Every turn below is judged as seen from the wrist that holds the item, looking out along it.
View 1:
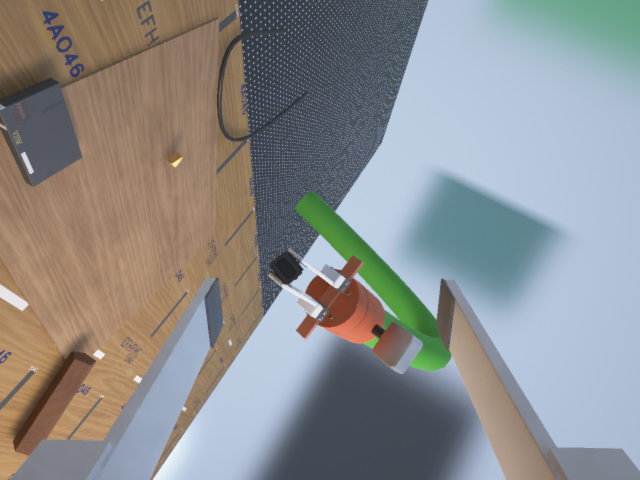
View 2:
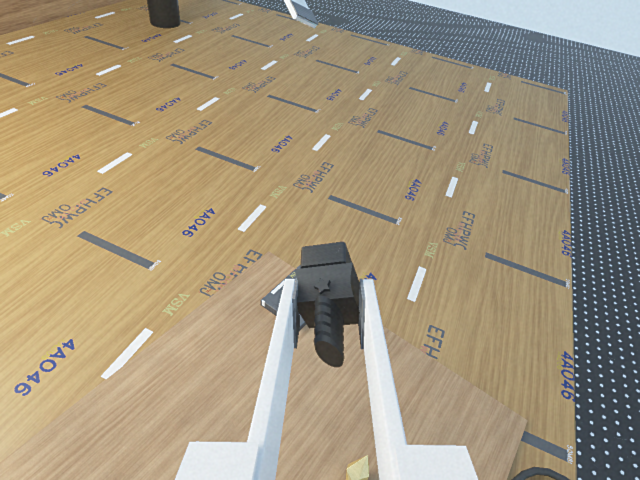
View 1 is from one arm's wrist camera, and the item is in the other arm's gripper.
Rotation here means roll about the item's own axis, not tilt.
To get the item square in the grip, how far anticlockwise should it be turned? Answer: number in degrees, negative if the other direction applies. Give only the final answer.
-12.8
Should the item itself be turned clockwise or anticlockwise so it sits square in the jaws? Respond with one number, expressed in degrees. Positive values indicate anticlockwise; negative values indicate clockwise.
-12.8
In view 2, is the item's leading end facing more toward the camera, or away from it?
Away
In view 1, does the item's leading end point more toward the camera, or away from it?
Toward
